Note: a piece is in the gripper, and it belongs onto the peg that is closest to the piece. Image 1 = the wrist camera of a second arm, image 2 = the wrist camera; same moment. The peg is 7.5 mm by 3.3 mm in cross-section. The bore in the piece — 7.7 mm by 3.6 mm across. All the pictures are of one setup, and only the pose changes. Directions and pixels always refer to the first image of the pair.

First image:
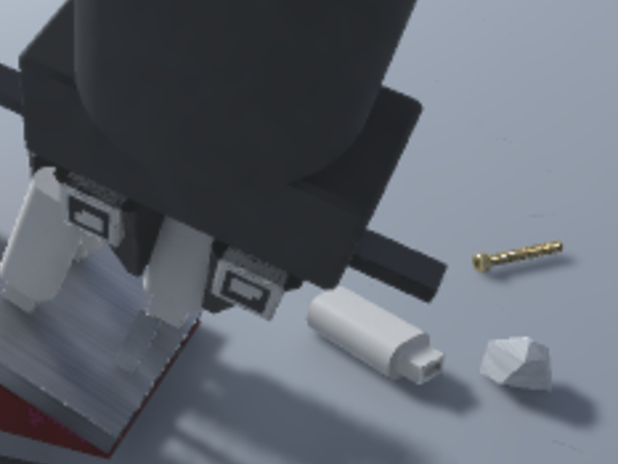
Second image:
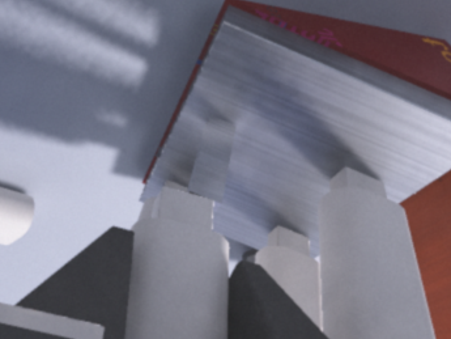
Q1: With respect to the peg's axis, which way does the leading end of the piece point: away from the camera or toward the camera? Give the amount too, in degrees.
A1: 1.5° toward
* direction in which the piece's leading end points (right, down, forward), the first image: [-0.26, 0.78, 0.57]

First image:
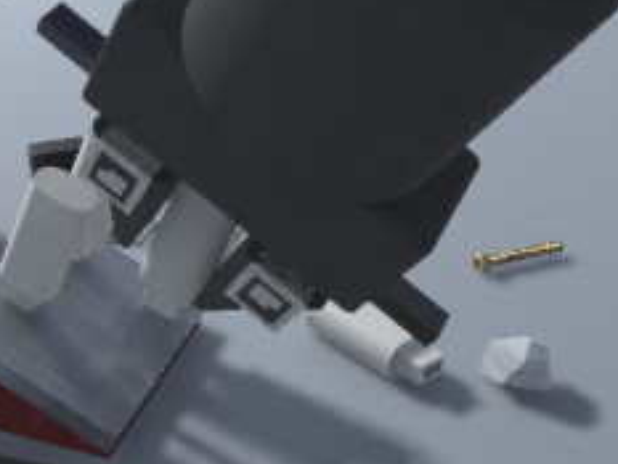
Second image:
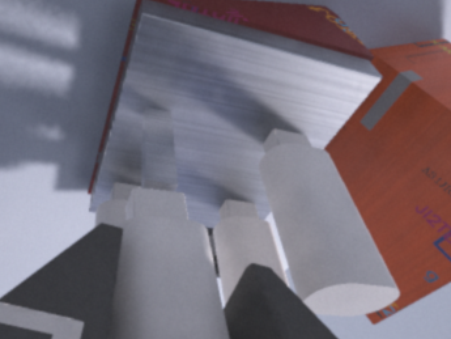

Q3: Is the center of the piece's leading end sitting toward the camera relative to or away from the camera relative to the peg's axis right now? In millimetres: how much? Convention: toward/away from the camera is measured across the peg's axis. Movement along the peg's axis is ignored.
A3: 1 mm away

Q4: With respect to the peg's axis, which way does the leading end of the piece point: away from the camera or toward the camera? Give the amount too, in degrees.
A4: 0.4° toward
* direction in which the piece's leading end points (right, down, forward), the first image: [-0.32, 0.74, 0.60]

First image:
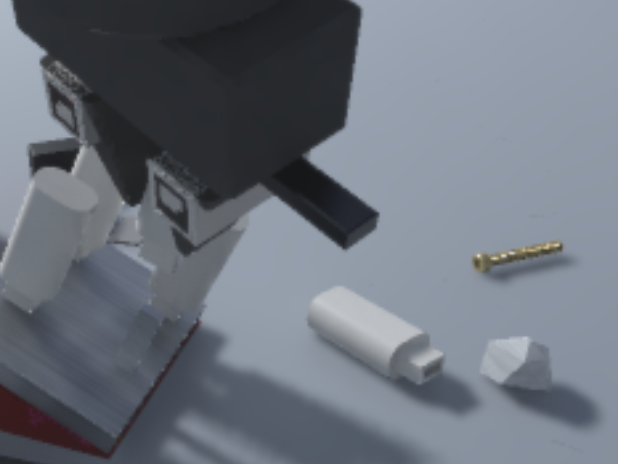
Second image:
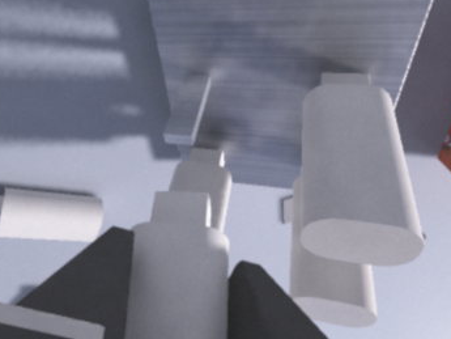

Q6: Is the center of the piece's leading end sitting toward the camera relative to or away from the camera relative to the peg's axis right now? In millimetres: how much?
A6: 0 mm

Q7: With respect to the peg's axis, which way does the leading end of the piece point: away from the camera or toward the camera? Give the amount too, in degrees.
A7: 2.6° toward
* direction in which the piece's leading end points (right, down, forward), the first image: [-0.27, 0.78, 0.56]
